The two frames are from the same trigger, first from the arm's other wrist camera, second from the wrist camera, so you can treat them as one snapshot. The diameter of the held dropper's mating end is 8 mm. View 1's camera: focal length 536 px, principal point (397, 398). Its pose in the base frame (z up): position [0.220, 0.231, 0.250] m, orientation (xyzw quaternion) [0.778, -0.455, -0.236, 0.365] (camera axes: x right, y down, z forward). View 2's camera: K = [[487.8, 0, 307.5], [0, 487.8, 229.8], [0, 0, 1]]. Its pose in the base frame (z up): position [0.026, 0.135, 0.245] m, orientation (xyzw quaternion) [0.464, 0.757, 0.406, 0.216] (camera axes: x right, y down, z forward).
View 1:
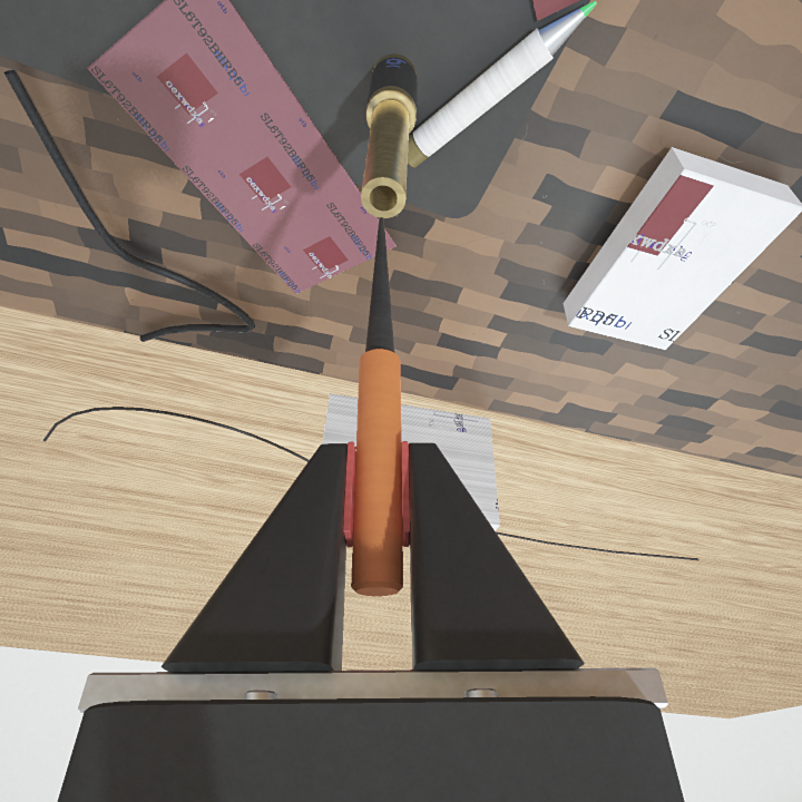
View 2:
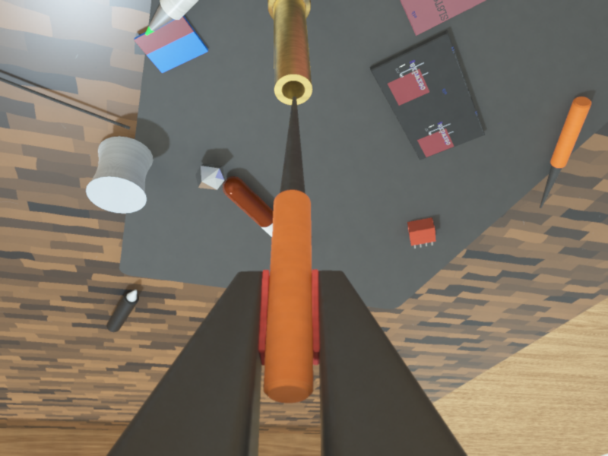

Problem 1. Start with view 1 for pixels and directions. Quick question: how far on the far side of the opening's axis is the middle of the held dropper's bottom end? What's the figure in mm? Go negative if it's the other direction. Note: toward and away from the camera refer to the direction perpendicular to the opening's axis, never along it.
+2
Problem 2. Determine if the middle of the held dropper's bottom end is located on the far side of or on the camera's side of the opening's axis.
far side
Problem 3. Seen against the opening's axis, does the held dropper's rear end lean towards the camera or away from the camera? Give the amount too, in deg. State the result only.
7° away
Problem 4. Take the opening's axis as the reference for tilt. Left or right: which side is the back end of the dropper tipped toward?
Right
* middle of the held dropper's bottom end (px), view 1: (381, 219)
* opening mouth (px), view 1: (383, 198)
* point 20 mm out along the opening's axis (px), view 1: (379, 235)
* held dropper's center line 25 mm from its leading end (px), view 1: (380, 277)
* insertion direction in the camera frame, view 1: [0.03, -0.78, 0.62]
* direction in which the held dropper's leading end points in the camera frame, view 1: [-0.01, -0.85, 0.52]
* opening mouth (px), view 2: (293, 90)
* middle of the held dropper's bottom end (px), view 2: (294, 98)
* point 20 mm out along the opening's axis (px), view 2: (295, 126)
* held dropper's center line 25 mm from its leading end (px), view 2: (293, 140)
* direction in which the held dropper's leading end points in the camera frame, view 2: [-0.01, -0.74, 0.67]
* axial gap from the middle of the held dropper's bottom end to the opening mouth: 8 mm
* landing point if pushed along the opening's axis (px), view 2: (293, 84)
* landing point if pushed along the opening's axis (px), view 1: (382, 205)
